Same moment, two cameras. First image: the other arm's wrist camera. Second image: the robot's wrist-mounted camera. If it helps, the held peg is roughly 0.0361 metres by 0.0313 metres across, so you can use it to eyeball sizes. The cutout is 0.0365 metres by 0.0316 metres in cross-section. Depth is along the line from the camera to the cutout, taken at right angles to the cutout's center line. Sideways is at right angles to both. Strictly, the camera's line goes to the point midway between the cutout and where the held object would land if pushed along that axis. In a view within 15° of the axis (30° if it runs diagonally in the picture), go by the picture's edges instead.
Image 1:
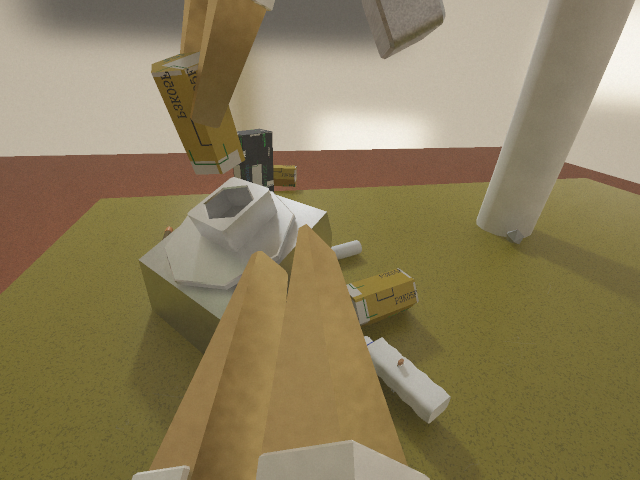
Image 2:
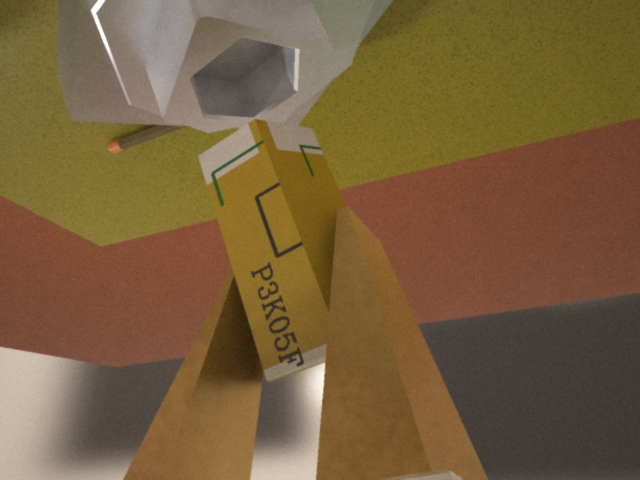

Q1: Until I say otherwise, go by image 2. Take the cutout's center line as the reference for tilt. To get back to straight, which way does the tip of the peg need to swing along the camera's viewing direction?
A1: Toward the camera

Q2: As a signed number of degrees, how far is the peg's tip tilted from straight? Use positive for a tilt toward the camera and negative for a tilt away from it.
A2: -5°
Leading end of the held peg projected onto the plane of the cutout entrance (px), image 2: [227, 83]
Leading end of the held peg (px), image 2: [258, 161]

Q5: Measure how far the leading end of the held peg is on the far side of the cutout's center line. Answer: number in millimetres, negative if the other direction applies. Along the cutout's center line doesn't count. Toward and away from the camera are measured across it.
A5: -4

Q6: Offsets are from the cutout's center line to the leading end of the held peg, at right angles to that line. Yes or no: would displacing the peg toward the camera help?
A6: No

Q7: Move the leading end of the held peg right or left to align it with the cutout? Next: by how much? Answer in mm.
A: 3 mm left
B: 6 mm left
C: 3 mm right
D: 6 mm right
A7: D

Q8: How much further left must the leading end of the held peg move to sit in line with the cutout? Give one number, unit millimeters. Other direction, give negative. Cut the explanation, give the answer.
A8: -6

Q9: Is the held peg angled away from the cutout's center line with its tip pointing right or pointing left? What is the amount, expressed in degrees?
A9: Right, 1°
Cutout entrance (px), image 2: [249, 85]
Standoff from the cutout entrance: 28 mm
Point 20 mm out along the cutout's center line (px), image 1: [216, 177]
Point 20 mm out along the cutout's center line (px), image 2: [271, 137]
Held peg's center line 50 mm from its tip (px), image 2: [319, 326]
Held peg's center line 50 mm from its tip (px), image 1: [188, 76]
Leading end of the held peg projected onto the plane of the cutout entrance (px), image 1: [235, 194]
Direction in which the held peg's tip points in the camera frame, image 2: [-0.35, -0.88, 0.33]
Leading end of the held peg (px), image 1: [218, 160]
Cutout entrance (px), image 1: [228, 201]

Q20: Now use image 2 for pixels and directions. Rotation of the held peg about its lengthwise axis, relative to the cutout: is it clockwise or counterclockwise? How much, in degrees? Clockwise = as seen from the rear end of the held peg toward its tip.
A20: Clockwise, 3°

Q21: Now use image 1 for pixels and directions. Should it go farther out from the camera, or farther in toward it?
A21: Farther in toward the camera, 4 mm.
